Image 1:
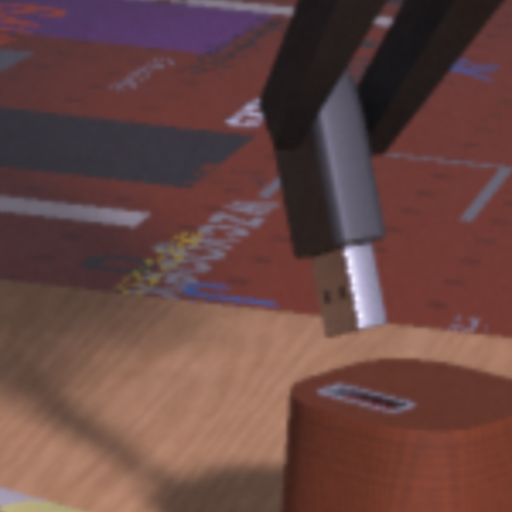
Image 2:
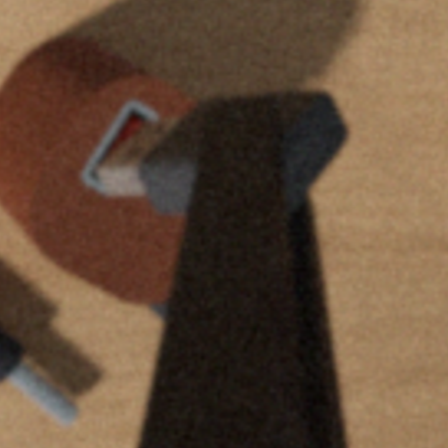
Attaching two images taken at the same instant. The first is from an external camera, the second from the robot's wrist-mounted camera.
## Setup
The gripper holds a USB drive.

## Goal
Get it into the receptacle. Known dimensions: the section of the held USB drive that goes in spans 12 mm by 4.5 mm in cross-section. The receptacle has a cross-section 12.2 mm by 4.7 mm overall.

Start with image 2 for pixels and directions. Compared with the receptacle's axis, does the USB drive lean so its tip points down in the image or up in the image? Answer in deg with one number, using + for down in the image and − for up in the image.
+14

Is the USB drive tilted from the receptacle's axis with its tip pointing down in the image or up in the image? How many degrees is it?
Down, 14 degrees

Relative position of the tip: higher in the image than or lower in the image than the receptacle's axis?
Higher

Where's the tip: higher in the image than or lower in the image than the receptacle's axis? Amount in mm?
Higher, 2.4 mm

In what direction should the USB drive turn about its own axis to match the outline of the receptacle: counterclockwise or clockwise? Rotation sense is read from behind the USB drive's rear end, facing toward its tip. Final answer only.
Counterclockwise

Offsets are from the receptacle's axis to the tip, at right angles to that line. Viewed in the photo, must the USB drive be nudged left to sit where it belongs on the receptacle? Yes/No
No

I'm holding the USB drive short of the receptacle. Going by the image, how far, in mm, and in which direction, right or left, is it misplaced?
3.3 mm, left

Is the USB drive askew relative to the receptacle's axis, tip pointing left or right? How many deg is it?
Left, 17 degrees
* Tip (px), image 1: (356, 331)
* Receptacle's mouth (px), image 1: (366, 398)
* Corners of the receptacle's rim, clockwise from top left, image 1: (322, 392), (341, 386), (410, 404), (391, 410)
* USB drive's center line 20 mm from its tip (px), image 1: (329, 195)
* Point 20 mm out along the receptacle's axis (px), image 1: (376, 264)
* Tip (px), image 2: (128, 156)
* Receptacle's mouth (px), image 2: (120, 147)
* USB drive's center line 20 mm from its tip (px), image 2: (220, 152)
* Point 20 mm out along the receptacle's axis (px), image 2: (175, 188)
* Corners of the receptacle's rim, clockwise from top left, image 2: (131, 105), (153, 119), (109, 189), (87, 175)
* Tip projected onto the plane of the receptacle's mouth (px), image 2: (101, 136)
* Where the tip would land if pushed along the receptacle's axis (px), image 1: (350, 403)

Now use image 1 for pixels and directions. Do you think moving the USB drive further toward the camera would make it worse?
Yes

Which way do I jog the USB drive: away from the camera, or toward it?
away
